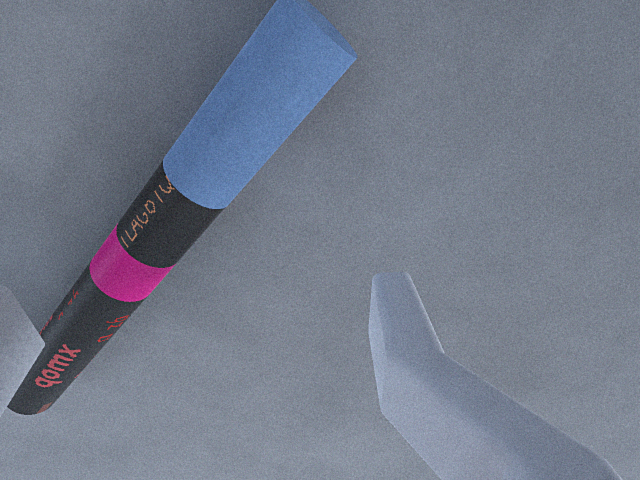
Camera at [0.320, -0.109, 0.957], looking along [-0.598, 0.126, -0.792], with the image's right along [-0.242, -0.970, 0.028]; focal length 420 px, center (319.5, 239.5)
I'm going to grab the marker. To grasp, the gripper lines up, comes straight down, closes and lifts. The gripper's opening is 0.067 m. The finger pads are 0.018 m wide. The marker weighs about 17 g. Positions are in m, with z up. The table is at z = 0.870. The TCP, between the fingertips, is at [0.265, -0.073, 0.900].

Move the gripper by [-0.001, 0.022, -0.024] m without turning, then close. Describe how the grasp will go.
It's held firmly, and lifts cleanly.
